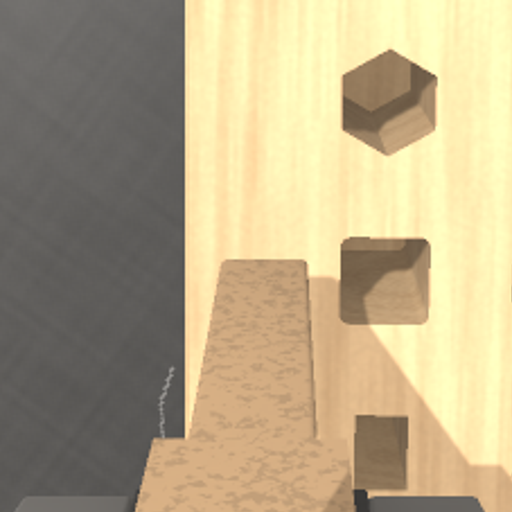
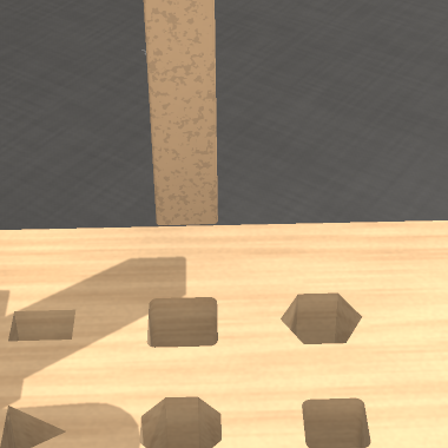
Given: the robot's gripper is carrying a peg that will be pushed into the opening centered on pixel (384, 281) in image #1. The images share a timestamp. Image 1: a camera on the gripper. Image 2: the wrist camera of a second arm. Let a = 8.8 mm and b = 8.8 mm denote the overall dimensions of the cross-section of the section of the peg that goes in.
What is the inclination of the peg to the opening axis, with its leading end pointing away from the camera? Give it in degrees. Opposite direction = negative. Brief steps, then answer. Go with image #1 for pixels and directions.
If it were straight, the peg would be seen about 17° from end-on
It's seen about 17° from end-on
Its back end leans 17 - 17 = 0°
Final answer: 0

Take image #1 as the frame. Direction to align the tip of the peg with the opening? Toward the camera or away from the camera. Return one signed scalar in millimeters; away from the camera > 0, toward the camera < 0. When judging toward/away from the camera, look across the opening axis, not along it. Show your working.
Image #1: leading end at [264, 301], opening at [384, 281]
Image #2: leading end at [187, 206], opening at [182, 321]
Let g be the gap along the axis, d the offset away from image #1's camera, and s the offset to the right in image #1
s ≈ -12.8 mm
In image #1 it looks -0.9 mm out along the axis: 0.29 g + 0.95 d + 0.15 s = -0.9
In image #2 it looks 16.4 mm out along the axis: 0.72 g - 0.04 d - 0.7 s = 16.4
Solving: g = 10.2 mm, d = -2.0 mm
Final answer: 2.0

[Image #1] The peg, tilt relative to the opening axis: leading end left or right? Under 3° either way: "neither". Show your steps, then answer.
Leading end at [264, 301]
30 mm back along its center line: [257, 414]
If it were straight, that would be at [255, 414]
The difference has a component of 2.0 px right
At about 12.73 px/mm, that's 2.0 / 12.73 = 0.2 mm
Its back end leans asin(0.2 / 30) = 0° that way
Final answer: neither

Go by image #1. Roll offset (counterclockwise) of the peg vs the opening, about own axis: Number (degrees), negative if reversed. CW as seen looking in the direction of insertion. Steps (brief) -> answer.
Across its leading end, its midline runs from [220, 301] to [307, 301]
Matched to the opening, that would run from [220, 300] to [307, 301]
So it's rolled about 1° counterclockwise
Final answer: 1
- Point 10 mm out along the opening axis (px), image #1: [391, 309]
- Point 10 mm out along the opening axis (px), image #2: [180, 268]
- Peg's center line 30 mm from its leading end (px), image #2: [180, 24]
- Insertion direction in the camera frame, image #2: [-0.01, 0.82, 0.57]
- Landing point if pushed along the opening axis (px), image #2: [189, 261]
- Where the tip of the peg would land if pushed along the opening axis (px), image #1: [266, 272]

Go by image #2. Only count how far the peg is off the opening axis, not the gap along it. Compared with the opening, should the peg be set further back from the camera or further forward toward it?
Further forward

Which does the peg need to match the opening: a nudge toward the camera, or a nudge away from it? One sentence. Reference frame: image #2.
It needs a nudge toward the camera.

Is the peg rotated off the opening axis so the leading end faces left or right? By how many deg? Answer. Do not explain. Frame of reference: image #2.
0°
